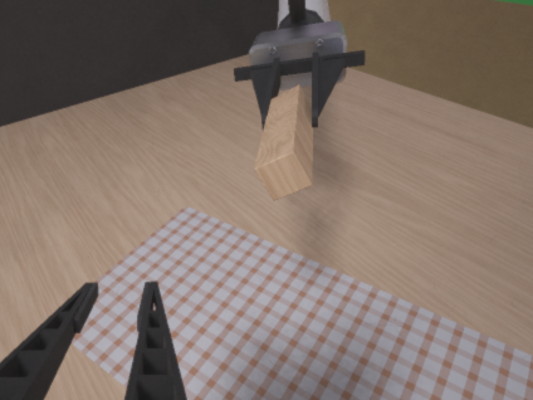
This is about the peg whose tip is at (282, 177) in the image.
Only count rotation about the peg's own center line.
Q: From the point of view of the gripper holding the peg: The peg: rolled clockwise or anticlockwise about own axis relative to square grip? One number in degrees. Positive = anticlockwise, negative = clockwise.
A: -23
